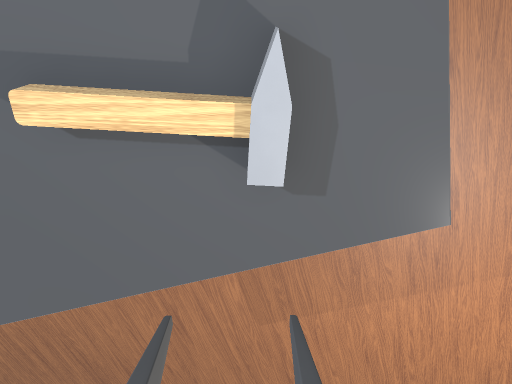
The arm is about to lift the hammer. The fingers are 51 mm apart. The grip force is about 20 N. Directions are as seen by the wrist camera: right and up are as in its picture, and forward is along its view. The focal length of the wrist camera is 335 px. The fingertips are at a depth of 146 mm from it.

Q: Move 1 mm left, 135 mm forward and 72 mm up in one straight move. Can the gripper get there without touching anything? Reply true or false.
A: false

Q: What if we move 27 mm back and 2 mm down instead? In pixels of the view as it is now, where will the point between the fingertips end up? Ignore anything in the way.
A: [225, 355]
